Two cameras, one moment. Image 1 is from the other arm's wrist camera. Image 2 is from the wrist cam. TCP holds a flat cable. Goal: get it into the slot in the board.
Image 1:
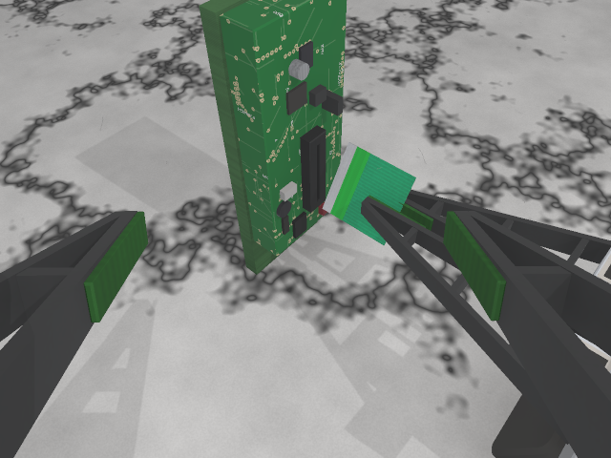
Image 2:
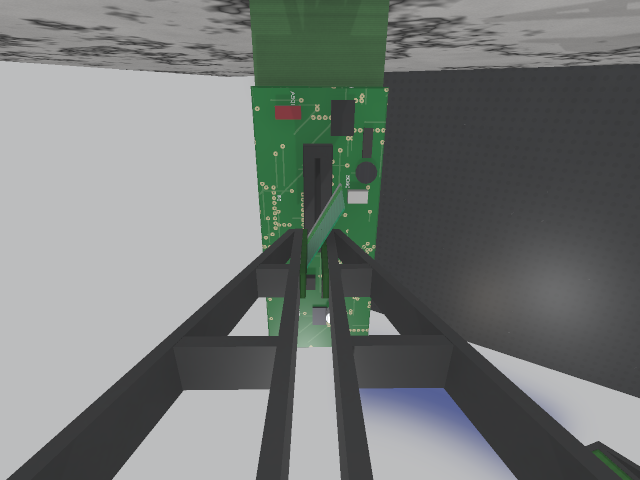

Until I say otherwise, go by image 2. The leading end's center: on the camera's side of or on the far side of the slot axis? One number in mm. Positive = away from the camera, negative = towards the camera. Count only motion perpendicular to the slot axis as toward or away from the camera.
3.8
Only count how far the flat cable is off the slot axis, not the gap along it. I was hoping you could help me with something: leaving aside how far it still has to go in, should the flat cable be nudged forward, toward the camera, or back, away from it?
forward
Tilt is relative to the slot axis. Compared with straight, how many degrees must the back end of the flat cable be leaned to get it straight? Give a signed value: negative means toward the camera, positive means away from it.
+3°
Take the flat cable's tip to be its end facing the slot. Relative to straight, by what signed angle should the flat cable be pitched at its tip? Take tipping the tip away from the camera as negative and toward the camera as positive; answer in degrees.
+3°
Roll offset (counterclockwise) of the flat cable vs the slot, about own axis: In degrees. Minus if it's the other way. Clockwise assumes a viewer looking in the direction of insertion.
-30
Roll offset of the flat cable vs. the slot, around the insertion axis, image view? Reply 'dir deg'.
cw 30
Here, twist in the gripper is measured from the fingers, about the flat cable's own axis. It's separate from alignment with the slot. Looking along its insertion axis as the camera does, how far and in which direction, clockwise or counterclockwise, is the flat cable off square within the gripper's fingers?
It's 30° clockwise off square in the fingers.
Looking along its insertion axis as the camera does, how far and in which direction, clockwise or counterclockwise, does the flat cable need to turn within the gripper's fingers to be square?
It needs to turn 30° counterclockwise in the fingers.
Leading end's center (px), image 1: (335, 176)
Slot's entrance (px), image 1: (318, 174)
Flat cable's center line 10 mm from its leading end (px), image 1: (356, 188)
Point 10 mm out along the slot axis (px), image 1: (337, 185)
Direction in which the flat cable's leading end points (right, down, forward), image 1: [-0.78, -0.50, 0.38]
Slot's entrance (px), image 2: (317, 203)
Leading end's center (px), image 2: (317, 221)
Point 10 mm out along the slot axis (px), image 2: (318, 212)
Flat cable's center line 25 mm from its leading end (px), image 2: (313, 251)
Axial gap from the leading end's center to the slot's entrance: 8.4 mm
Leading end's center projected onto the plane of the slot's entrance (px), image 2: (316, 213)
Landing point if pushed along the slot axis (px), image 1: (319, 166)
